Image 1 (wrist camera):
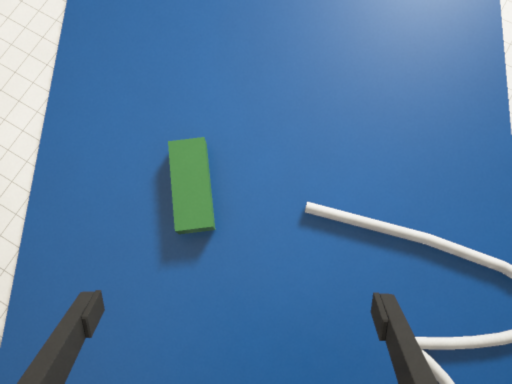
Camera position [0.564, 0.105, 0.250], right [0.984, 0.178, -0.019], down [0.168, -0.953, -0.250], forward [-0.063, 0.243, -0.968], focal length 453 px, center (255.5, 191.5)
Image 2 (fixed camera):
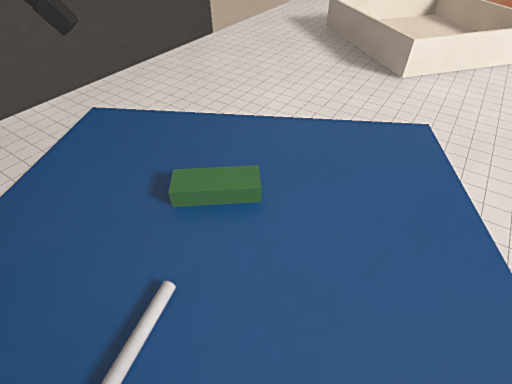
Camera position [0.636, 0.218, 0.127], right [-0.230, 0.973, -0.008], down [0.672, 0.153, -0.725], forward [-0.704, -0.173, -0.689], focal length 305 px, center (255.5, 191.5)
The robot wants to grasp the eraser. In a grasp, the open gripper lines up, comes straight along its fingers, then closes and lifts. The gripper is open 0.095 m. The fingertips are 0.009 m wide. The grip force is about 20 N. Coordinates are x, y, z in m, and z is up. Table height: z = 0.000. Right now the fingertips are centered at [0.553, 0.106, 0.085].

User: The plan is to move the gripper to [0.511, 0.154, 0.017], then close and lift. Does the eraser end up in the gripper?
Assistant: No.

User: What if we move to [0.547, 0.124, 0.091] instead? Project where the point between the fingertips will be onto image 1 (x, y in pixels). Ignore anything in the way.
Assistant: [228, 246]

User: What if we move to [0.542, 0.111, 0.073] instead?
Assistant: [210, 282]

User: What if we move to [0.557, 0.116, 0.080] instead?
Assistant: [251, 275]

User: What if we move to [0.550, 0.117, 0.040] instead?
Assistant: [240, 275]

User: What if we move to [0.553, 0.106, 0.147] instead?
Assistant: [220, 295]

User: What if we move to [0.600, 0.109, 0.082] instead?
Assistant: [367, 314]
